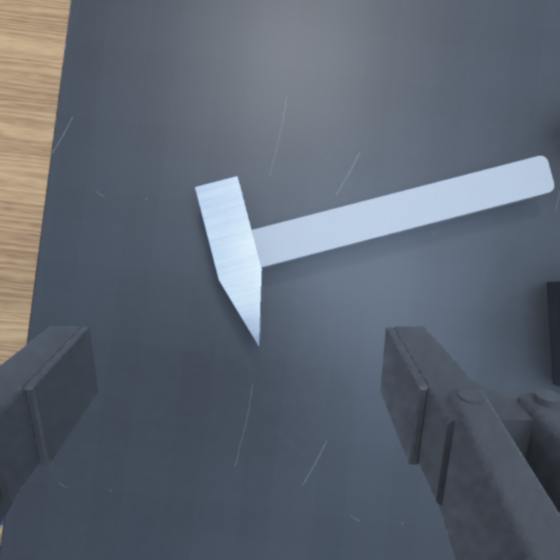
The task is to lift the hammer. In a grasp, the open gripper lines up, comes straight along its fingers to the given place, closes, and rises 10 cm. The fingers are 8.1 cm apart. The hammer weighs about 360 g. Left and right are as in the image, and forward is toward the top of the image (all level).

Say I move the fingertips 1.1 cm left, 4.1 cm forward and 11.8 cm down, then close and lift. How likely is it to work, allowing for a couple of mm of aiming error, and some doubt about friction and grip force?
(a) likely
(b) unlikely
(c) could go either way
c
